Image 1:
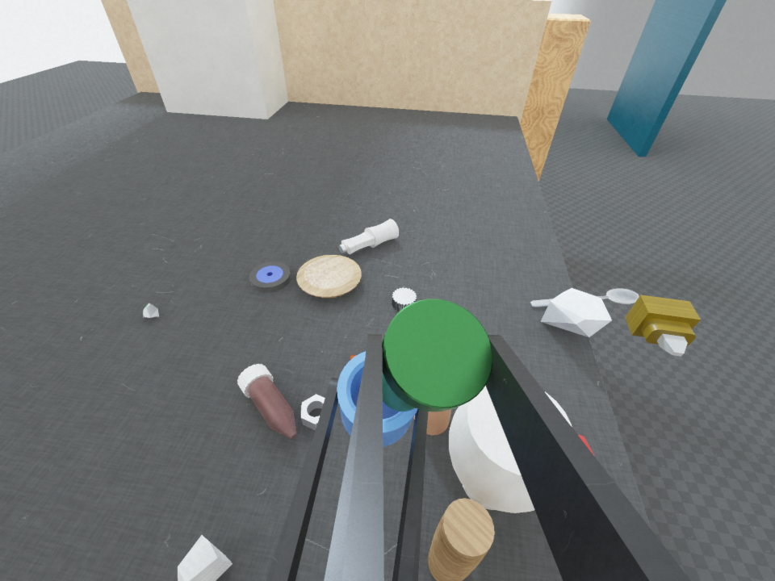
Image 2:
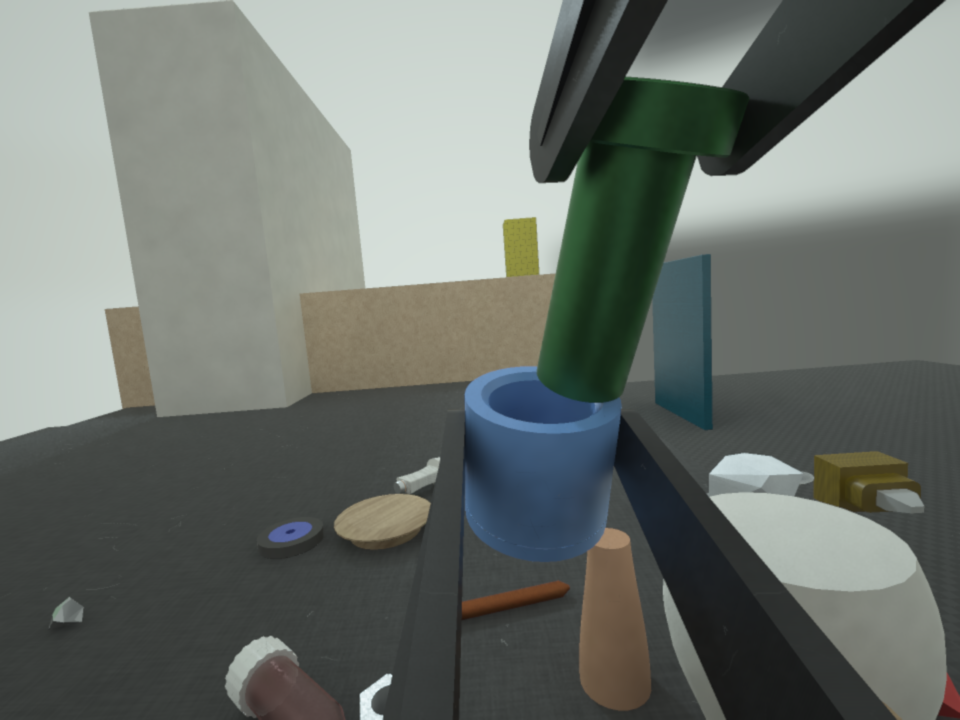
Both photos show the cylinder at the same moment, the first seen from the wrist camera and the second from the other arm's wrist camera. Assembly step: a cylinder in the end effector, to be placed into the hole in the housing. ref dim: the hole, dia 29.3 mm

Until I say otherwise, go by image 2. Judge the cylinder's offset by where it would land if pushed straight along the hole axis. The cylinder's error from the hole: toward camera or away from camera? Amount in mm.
Away from camera, 4 mm.
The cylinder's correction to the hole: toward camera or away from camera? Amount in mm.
Toward camera, 4 mm.
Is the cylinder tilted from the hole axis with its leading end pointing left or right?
Left
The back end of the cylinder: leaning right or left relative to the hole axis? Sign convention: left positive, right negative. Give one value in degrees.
-7
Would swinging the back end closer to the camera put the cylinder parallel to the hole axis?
No
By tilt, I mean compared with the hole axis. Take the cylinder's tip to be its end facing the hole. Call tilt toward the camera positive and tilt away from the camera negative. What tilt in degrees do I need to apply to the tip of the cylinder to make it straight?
+6°
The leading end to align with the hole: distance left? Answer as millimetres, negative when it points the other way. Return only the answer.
+10
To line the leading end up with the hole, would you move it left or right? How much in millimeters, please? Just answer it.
Left, 10 mm
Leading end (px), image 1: (401, 386)
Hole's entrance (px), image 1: (379, 388)
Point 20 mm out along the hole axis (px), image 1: (381, 374)
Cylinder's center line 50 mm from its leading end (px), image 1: (425, 363)
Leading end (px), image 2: (579, 378)
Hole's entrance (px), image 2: (541, 394)
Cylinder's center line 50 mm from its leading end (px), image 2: (627, 187)
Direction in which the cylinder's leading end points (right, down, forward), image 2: [-0.10, 0.87, 0.48]
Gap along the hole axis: 4 mm
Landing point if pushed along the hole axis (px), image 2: (578, 391)
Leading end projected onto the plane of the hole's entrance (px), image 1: (401, 388)
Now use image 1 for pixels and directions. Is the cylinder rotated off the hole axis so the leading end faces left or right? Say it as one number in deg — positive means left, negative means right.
+6
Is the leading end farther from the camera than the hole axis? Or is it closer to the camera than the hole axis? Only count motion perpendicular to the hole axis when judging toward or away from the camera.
Farther
